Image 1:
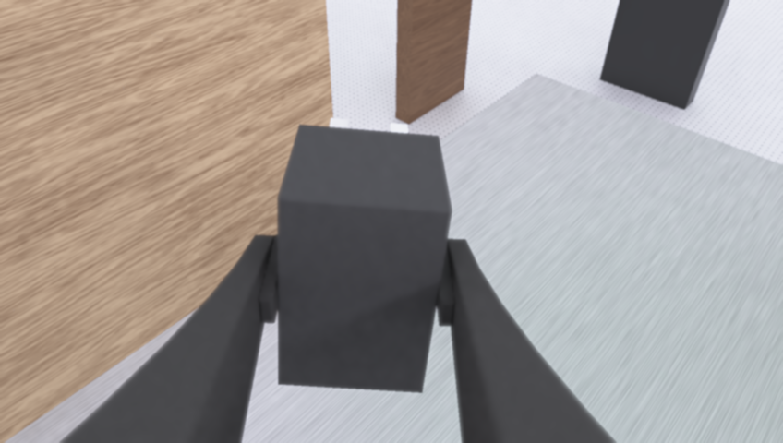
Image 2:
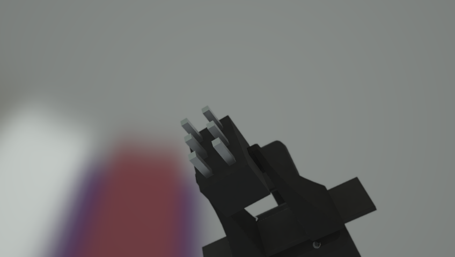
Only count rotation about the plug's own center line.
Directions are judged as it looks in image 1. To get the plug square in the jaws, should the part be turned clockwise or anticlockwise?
anticlockwise
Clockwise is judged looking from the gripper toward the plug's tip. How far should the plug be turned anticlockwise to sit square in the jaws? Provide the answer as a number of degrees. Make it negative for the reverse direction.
4
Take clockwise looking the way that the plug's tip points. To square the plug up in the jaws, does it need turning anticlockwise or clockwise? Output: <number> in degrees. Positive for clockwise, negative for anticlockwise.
-4
